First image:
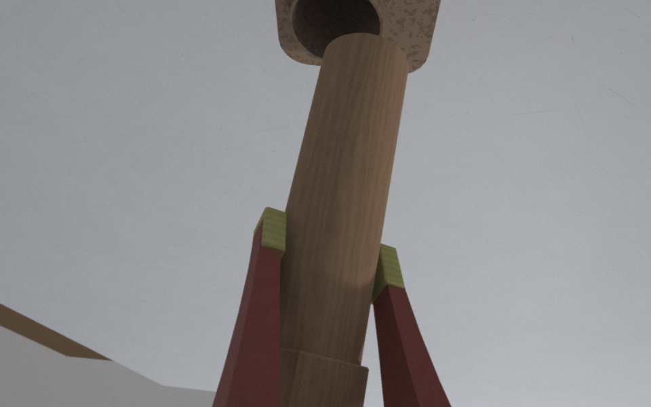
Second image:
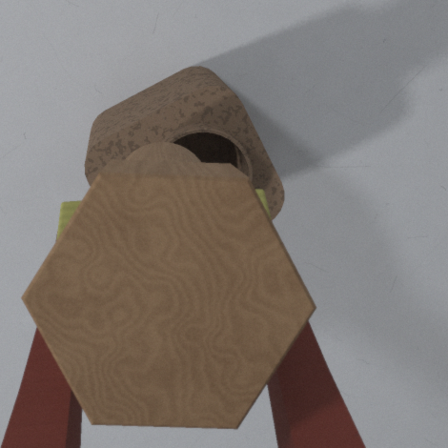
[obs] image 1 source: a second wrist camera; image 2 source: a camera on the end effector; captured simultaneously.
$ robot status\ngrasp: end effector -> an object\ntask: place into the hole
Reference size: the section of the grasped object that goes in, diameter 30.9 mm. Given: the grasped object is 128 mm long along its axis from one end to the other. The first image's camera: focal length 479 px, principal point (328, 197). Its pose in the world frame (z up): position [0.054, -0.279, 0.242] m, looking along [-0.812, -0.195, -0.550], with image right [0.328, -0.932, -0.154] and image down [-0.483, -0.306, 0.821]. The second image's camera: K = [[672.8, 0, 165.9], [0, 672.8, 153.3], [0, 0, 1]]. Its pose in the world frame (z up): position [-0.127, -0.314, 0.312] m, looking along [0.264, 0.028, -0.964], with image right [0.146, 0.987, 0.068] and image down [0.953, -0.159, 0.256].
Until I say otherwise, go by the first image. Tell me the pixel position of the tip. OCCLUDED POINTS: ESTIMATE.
(366, 59)

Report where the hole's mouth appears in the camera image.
(335, 26)

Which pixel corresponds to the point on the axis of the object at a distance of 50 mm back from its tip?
(341, 182)

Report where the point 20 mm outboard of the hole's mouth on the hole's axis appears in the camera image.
(327, 62)

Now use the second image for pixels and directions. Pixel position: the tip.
(162, 189)

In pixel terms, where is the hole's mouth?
(202, 178)

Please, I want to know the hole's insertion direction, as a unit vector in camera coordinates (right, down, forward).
[-0.07, -0.26, 0.96]

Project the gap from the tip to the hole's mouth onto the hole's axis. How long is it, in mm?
8.9 mm

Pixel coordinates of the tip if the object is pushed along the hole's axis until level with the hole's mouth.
(160, 181)

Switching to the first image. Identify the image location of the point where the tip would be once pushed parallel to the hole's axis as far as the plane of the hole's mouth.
(369, 43)

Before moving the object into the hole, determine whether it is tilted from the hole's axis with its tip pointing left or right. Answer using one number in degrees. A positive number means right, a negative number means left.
+1

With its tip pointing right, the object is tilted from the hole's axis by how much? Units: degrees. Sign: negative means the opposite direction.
+1

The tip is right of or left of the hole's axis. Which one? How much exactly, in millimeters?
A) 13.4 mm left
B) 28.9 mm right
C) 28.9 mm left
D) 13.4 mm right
D

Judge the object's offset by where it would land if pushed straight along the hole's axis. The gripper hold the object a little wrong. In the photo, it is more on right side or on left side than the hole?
Right side

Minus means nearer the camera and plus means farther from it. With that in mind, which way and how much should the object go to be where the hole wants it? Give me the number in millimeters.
-4.5 mm

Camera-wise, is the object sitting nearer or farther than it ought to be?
farther

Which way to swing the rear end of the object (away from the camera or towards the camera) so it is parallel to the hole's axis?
towards

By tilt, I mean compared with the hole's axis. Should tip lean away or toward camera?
away
